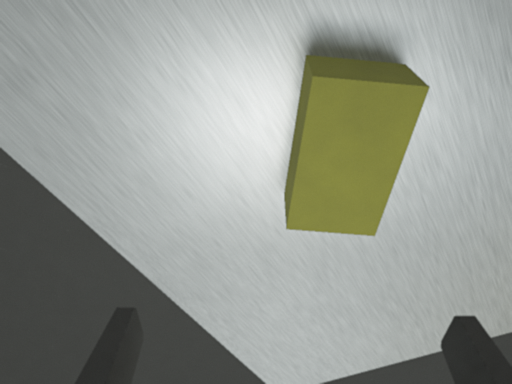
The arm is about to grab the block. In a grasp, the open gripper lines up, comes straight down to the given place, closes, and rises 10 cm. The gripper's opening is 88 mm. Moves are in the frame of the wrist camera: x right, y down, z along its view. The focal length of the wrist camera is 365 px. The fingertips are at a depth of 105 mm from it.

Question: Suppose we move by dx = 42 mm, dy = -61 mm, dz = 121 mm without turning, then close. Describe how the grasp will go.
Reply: It's held firmly, and lifts cleanly.

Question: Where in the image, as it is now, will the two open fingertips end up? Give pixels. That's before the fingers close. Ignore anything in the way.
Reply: [269, 153] and [411, 156]

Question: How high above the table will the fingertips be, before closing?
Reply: 32 mm

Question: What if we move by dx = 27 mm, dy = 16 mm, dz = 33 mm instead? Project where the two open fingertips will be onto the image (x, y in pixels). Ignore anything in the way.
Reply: [239, 332] and [474, 338]

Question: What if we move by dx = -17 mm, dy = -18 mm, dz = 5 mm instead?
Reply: [91, 257] and [382, 264]

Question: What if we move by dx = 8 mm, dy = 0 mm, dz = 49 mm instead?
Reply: [195, 280] and [405, 285]

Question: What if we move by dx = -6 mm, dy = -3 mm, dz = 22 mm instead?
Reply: [143, 290] and [397, 296]

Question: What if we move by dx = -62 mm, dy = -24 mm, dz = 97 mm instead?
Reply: [83, 215] and [242, 219]

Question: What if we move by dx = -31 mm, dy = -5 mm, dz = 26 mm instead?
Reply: [76, 283] and [322, 288]

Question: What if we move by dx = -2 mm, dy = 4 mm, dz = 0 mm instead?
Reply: [132, 337] and [439, 344]
